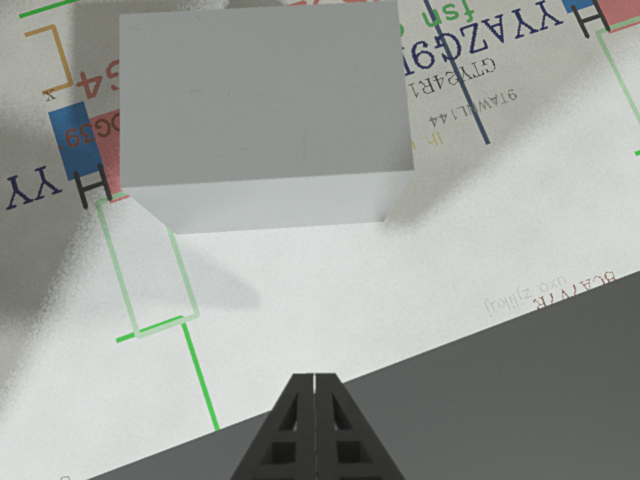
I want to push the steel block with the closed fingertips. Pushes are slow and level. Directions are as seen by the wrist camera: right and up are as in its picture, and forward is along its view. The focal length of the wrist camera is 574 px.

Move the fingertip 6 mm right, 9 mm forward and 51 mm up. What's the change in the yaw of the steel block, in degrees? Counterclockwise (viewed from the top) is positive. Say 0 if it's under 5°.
13
